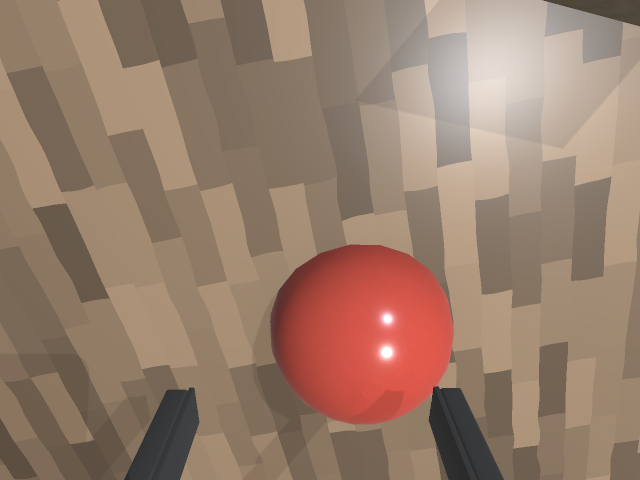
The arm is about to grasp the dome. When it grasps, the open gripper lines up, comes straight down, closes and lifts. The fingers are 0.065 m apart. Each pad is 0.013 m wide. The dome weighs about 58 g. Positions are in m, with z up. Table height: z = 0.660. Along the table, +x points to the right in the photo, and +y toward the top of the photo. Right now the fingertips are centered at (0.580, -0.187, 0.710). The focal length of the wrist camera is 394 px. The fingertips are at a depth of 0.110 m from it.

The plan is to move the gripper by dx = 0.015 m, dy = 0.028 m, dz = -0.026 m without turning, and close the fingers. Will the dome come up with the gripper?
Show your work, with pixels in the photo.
Open fingertips: (258, 271) and (464, 271)
Their height above the table: 0.024 m
Way in: clear.
Between the pads: nothing. They close 0.003 m to the side of it.
Answer: No
